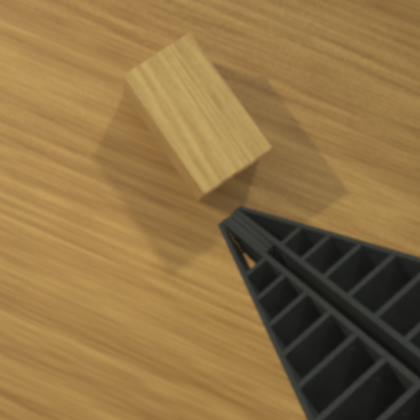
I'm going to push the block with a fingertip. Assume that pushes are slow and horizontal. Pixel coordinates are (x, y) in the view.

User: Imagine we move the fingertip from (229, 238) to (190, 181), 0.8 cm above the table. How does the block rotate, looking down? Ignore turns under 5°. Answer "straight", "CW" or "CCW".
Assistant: CW

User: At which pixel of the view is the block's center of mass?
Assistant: (193, 118)

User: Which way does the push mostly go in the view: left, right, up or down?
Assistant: up
